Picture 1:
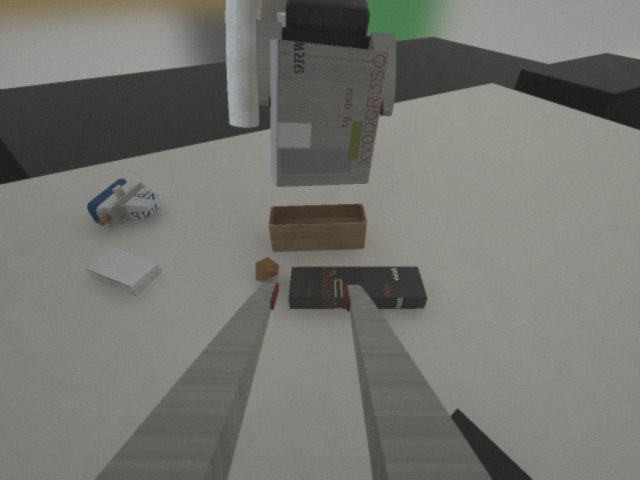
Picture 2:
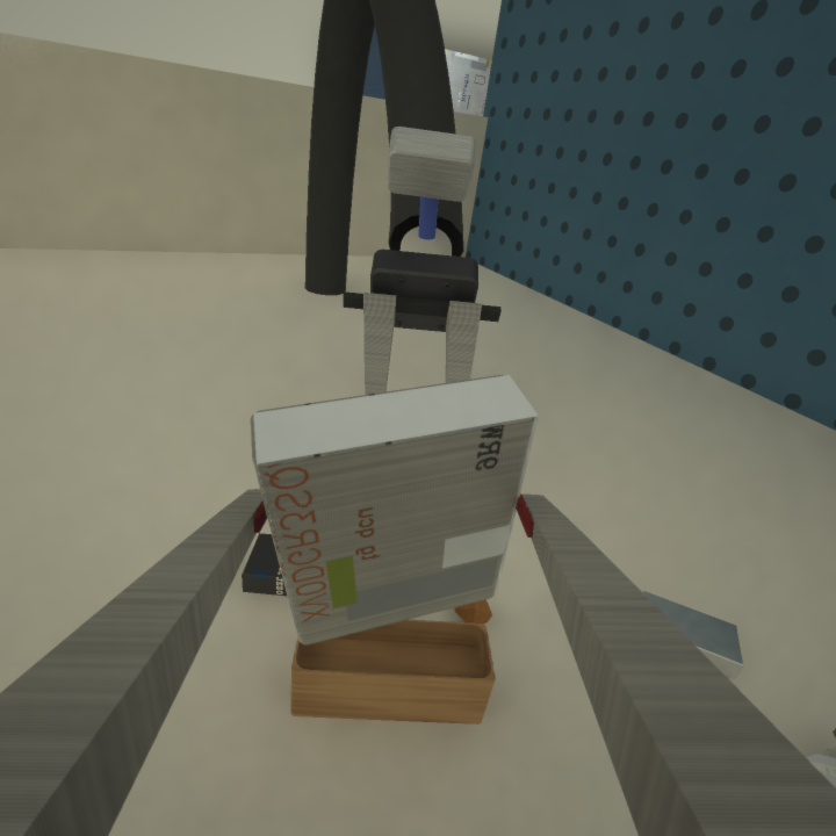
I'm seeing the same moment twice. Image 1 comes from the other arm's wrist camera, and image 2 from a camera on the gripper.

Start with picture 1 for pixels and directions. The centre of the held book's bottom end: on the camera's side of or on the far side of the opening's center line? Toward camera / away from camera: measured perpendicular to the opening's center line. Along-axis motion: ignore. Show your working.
Picture 1: lower end at [320, 180], opening at [317, 214]
Picture 2: lower end at [395, 595], opening at [395, 645]
Let g be the gap along the axis, d the offset away from picture 1's camera, and s the offset to the right in picture 1
s ≈ 3.4 mm
In picture 1 it looks 28.9 mm out along the axis: 0.79 g + 0.61 d = 28.9
In picture 2 it looks 18.9 mm out along the axis: 0.6 g - 0.79 d - 0.09 s = 18.9
Solving: g = 34.9 mm, d = 2.2 mm
Final answer: Far side
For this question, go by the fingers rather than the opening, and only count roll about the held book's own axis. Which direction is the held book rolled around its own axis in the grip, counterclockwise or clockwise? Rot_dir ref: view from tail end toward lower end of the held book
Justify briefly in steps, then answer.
Across its lower end, its midline runs from [273, 181] to [364, 178]
Square in the fingers, that would run from [272, 176] to [367, 183]
So it's rolled about 16° counterclockwise
Final answer: Counterclockwise
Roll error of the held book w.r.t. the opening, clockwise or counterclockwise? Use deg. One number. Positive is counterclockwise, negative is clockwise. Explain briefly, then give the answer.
Across its lower end, its midline runs from [273, 181] to [364, 178]
Matched to the opening, that would run from [272, 177] to [367, 183]
So it's rolled about 15° counterclockwise
Final answer: 15
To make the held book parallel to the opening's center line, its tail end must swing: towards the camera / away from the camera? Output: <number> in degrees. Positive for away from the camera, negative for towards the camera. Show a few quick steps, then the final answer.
If it were straight, the held book would be seen about 59° from end-on
It's seen about 70° from end-on
Its tail end leans 70 - 59 = 11° away from the camera, so its lower end points towards the camera
Final answer: -11
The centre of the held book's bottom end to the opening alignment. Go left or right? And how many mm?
Left, 3.4 mm
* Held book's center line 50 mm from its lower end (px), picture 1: [325, 118]
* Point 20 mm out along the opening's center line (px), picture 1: [317, 196]
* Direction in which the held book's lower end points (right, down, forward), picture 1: [-0.09, 0.86, 0.51]
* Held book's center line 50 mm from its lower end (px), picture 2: [395, 519]
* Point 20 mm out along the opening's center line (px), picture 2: [400, 615]
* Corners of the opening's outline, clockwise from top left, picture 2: [304, 614], [484, 625], [493, 678], [293, 668]
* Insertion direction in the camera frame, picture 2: [-0.12, 0.87, 0.48]
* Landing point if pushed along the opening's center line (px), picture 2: [387, 649]
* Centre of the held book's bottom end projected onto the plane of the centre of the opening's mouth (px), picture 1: [321, 212]
